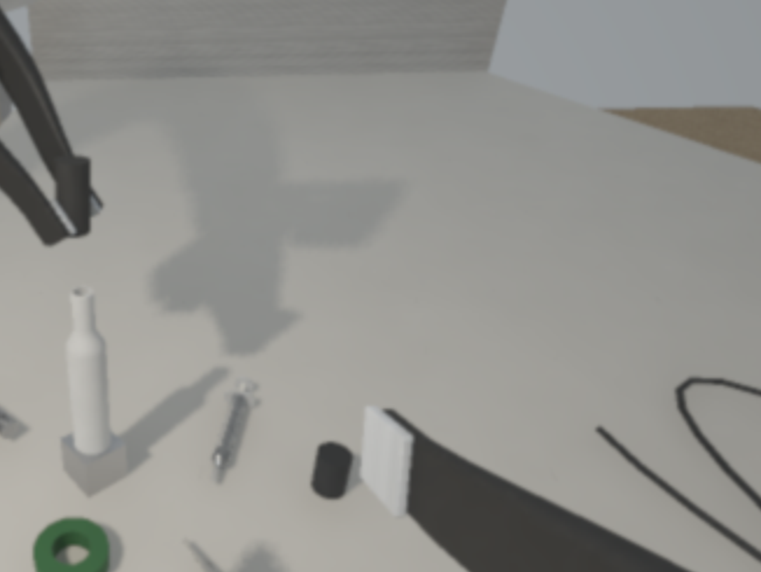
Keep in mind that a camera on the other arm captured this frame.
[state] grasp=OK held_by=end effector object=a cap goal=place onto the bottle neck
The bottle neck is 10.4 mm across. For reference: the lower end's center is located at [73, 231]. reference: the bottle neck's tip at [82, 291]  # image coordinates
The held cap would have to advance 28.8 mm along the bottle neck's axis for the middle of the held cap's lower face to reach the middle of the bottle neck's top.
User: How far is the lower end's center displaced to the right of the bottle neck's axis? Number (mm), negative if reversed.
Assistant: -2.0
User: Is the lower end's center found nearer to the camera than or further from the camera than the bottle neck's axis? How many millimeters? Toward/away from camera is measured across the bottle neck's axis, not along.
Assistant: 1.6 mm further
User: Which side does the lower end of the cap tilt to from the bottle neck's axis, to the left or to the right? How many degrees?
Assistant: 2.9° left
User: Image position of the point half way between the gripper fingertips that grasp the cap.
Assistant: [76, 228]
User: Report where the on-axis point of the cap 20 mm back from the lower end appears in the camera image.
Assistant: [72, 186]
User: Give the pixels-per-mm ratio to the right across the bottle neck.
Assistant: 2.2
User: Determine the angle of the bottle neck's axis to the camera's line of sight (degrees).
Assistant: 61.5
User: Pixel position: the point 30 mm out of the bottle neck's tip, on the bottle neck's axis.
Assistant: [78, 230]
